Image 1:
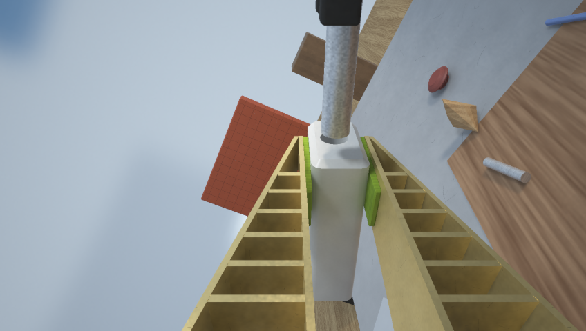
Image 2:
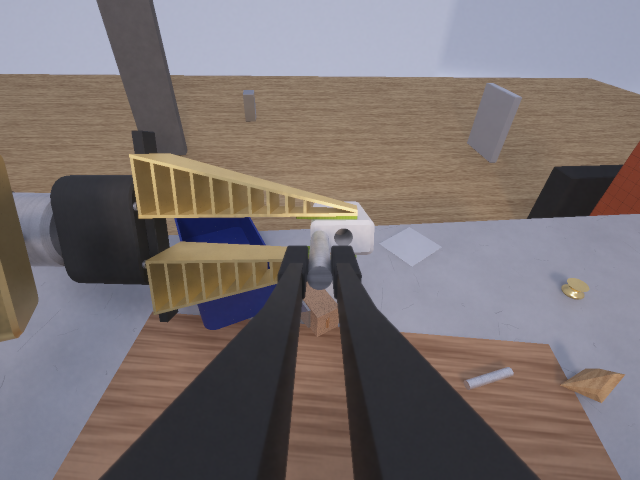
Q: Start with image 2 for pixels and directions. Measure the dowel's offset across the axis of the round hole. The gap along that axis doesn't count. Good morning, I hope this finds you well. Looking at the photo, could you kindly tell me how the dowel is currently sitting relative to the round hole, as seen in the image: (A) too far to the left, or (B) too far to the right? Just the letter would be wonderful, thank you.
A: A
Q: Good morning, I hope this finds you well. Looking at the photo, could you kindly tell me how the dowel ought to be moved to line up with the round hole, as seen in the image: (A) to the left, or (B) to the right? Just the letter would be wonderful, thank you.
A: B
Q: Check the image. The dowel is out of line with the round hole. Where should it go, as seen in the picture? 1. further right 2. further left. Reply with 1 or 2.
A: 1
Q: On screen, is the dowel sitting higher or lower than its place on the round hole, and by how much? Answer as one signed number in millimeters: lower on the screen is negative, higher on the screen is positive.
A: +1.4 mm
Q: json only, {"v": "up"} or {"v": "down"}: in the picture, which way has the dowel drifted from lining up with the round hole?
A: {"v": "up"}
